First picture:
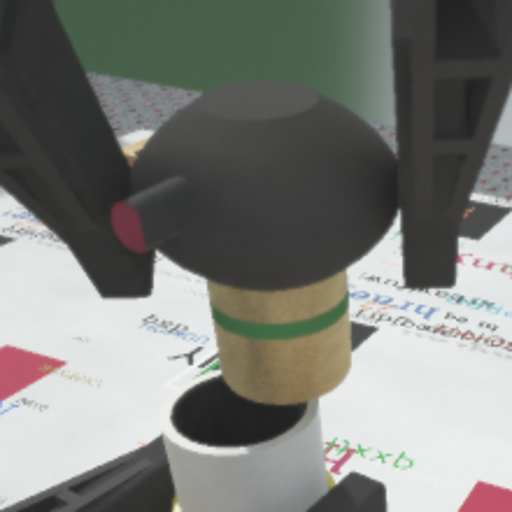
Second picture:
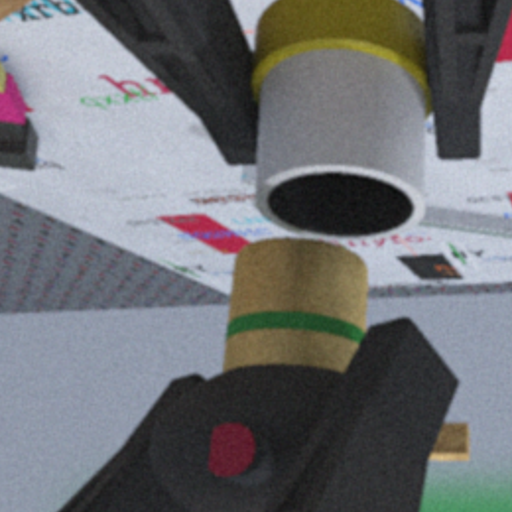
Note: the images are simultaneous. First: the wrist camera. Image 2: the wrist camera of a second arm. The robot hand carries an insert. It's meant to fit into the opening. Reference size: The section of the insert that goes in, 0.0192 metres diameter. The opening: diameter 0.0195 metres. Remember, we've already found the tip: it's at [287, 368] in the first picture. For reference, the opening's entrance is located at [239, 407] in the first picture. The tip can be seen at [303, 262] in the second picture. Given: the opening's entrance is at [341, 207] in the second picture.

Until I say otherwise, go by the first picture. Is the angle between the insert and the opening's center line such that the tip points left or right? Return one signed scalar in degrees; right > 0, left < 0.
-0.7
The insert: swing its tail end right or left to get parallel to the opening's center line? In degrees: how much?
left, 0.7 degrees
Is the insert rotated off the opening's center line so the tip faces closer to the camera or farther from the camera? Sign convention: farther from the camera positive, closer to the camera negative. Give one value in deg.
1.7
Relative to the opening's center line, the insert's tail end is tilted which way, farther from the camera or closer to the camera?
closer
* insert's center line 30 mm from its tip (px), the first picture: [265, 169]
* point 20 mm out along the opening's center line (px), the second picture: [337, 341]
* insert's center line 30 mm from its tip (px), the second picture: [286, 468]
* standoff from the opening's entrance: 6 mm
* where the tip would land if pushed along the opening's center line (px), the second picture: [304, 223]
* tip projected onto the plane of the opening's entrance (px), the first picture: [291, 404]
